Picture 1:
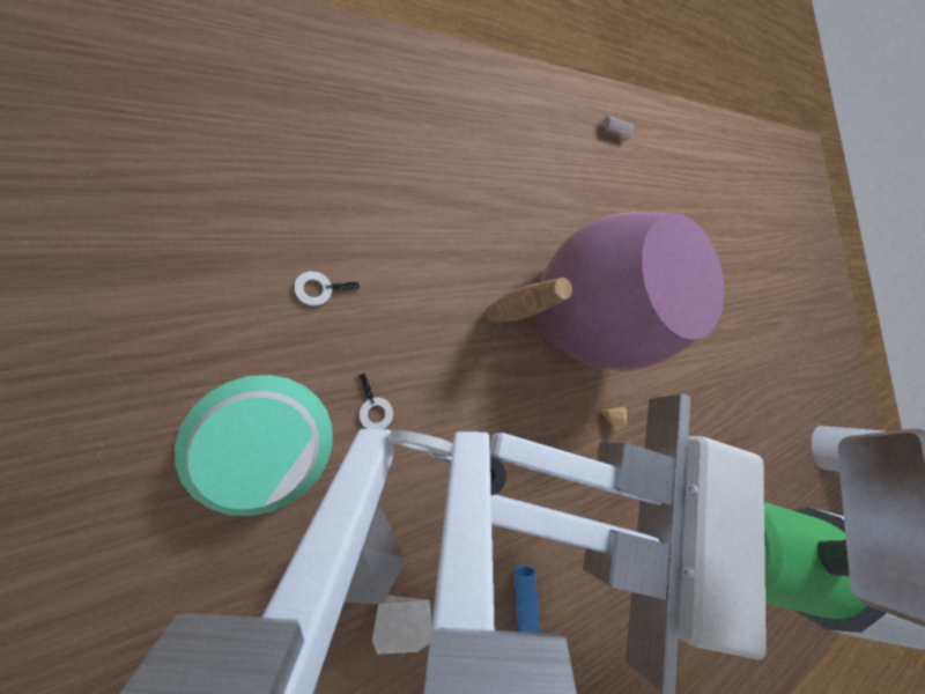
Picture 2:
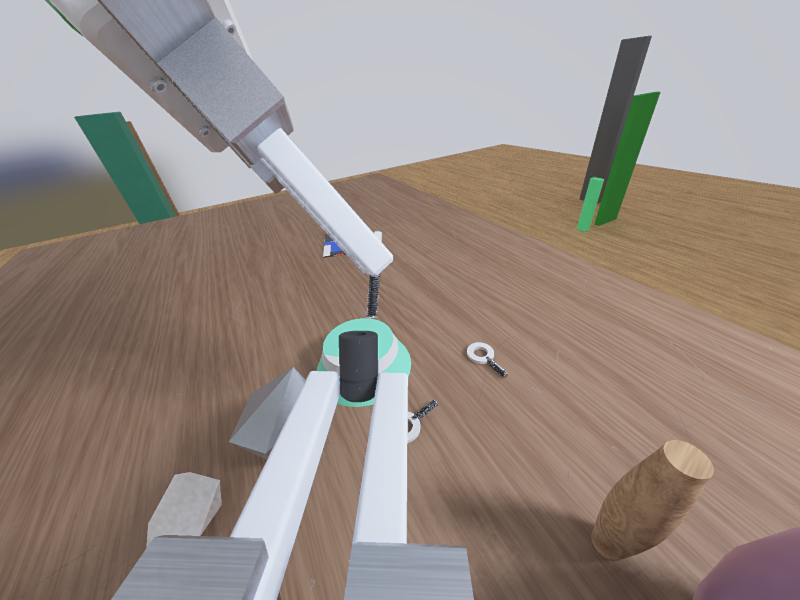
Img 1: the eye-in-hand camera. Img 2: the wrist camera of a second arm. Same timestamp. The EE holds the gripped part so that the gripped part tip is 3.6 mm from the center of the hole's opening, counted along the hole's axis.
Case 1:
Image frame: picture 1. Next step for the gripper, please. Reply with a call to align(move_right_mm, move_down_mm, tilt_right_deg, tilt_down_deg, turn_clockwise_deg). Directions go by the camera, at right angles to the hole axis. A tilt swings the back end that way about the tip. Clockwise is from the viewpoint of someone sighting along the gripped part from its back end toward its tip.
align(14.8, 7.1, 14, 7, 0)

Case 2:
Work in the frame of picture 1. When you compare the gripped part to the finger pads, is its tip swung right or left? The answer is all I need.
right
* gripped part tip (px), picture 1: (448, 456)
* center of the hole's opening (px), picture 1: (487, 475)
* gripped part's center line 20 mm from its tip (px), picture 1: (429, 447)
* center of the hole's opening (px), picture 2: (358, 334)
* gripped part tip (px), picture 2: (371, 317)
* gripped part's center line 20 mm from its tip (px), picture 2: (375, 271)
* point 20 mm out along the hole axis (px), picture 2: (357, 280)
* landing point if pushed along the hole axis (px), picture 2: (371, 325)
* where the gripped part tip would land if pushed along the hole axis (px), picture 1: (449, 456)
